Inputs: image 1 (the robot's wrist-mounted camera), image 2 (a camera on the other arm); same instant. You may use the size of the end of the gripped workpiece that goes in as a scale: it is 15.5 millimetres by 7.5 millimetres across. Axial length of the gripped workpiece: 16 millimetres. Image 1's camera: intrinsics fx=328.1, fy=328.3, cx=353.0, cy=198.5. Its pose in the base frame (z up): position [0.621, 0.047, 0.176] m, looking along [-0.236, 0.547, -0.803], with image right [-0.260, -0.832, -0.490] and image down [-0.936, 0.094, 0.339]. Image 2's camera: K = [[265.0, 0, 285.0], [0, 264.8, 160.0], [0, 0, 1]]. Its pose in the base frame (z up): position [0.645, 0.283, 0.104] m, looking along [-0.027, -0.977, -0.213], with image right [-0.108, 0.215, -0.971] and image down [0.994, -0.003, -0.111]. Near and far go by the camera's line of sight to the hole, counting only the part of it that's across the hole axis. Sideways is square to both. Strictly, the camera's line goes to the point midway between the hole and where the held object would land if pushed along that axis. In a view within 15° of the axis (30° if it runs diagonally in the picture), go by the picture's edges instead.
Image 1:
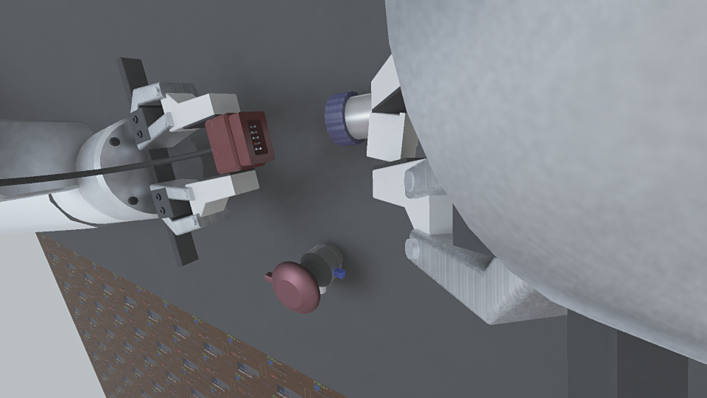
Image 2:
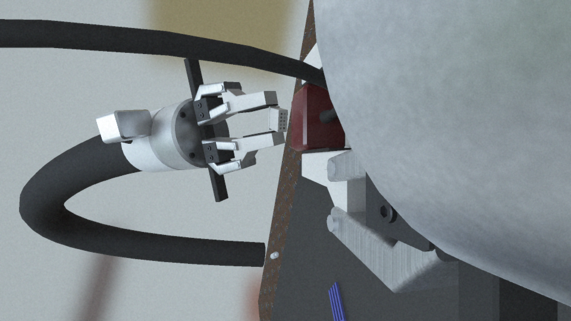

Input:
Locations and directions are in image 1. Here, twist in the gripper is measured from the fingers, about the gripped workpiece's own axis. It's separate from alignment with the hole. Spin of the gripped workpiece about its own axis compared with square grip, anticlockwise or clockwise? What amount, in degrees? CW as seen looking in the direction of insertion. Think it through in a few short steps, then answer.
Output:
Across its leading end, its midline runs from (373, 155) to (376, 112)
Square in the fingers, that would run from (371, 155) to (378, 112)
So it's rolled about 8° anticlockwise
So: anticlockwise, 8°

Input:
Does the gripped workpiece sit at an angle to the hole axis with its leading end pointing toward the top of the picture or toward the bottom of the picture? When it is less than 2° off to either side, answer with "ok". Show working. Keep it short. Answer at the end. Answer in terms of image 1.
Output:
Leading end at (374, 134)
10 mm back along its center line: (396, 137)
If it were straight, that would be at (399, 128)
The difference has a component of 7.9 px toward the bottom of the picture
At about 2.97 px/mm, that's 7.9 / 2.97 = 2.7 mm
Its back end leans asin(2.7 / 10) = 16° that way, so its leading end points toward the top of the picture
So: up

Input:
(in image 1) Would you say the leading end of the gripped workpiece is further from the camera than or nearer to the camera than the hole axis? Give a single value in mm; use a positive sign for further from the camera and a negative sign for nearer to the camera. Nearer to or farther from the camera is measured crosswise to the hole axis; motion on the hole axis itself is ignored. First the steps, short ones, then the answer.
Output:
Image 1: leading end at (374, 134), hole at (257, 137)
Image 2: leading end at (282, 121), hole at (306, 125)
Let g be the gap along the axis, d the offset away from image 1's camera, and s the offset downward in image 1
s ≈ 10.5 mm
In image 1 it looks 39.0 mm out along the axis: 0.67 g + 0.75 d - 0.04 s = 39.0
In image 2 it looks 14.0 mm out along the axis: 0.34 g - 0.83 d - 0.44 s = 14.0
Solving: g = 57.6 mm, d = 1.1 mm
So: 1.1

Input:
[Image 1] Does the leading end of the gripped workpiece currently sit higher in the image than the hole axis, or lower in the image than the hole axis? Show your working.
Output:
Leading end at (374, 134), hole at (257, 137)
Gap along the axis ≈ 57.8 mm
Pushed straight in, it lands at (266, 159)
Its miss has a component of 23.6 px toward the bottom of the picture
Scale that way ≈ 2.26 px/mm
Offset = 23.6 / 2.26 = 10.4 mm
So: lower

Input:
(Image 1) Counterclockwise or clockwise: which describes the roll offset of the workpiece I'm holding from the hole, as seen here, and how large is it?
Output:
Clockwise, 3°.

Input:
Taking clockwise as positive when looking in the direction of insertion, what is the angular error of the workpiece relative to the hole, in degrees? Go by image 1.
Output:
3°

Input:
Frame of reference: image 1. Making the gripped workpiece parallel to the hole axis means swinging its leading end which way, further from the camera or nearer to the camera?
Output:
nearer
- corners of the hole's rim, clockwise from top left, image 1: (246, 119), (260, 119), (268, 153), (255, 155)
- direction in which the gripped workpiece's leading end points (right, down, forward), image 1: [-0.69, -0.25, 0.68]
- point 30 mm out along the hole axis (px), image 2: (290, 131)
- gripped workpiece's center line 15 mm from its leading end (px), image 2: (273, 117)
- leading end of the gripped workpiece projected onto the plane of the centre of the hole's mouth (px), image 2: (310, 103)
